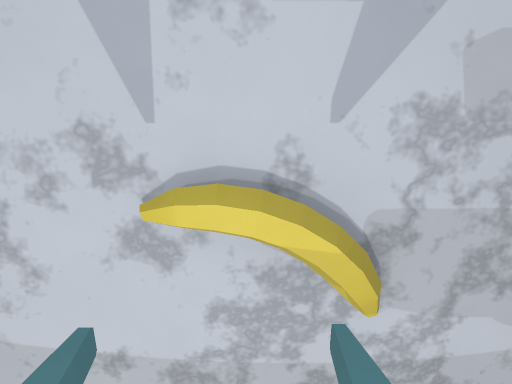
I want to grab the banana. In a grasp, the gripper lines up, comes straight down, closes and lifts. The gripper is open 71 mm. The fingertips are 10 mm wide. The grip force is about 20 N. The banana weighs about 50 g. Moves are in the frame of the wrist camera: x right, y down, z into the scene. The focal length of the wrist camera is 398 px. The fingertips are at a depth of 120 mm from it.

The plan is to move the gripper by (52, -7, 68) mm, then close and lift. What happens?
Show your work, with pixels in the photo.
Open fingertips: (263, 269) and (412, 268)
Their height above the table: 29 mm
Way in: clear.
Between the pads: nothing. They close 6 mm short of it.
Answer: The fingers miss it, and close on air.

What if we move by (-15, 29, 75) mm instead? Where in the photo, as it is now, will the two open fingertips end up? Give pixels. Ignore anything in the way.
(126, 340) and (271, 338)

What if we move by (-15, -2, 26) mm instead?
(84, 307) and (277, 304)

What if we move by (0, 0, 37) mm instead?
(133, 303) and (313, 301)

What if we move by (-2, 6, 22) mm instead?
(115, 333) and (314, 330)

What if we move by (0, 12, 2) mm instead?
(97, 377) and (329, 373)

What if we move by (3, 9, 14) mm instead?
(119, 350) and (330, 347)
